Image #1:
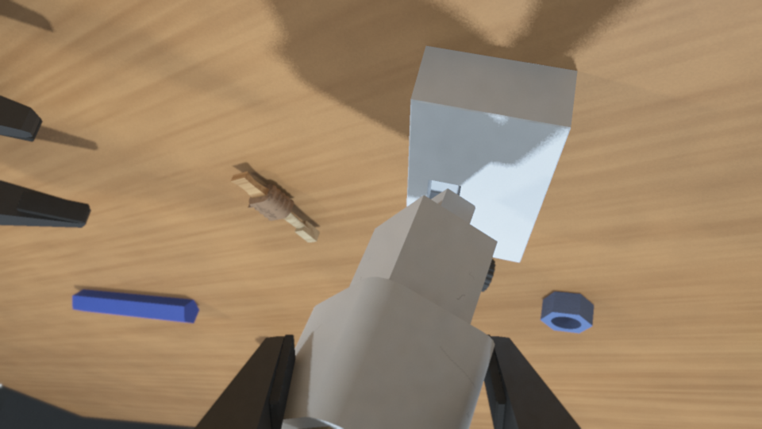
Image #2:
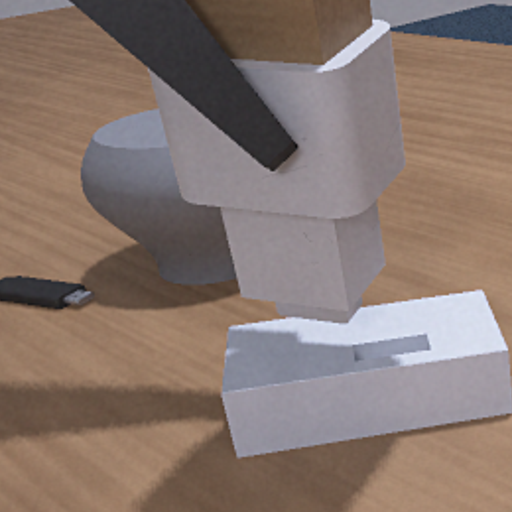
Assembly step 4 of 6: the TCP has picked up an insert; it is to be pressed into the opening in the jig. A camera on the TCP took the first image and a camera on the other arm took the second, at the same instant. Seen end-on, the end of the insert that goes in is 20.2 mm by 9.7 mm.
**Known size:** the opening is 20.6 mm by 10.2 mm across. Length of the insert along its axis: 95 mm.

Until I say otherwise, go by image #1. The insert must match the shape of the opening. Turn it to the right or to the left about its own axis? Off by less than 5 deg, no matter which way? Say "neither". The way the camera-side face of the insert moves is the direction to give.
Left
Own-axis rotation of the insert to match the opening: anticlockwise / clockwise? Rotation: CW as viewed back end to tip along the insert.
Anticlockwise
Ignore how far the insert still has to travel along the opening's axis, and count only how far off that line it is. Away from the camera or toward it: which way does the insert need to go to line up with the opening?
away
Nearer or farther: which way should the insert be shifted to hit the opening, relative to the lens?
Farther
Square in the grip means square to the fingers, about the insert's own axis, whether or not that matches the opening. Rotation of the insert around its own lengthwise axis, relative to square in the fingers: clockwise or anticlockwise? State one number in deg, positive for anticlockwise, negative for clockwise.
-28
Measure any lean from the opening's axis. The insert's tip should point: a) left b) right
a
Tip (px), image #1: [443, 208]
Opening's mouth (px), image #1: [442, 200]
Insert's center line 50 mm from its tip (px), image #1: [380, 369]
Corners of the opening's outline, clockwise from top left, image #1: [428, 179], [461, 186], [455, 220], [425, 214]
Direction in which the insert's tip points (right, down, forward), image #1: [0.35, -0.81, 0.47]
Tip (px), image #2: [320, 310]
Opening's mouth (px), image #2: [391, 347]
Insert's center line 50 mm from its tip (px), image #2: [287, 129]
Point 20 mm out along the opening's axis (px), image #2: [381, 279]
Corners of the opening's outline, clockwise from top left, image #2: [352, 344], [426, 333], [431, 349], [354, 361]
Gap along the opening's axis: 12.9 mm
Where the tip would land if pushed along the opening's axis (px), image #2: [328, 354]
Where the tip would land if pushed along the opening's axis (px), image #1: [451, 171]
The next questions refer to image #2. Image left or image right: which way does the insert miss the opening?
Image left
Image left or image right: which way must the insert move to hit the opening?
Image right
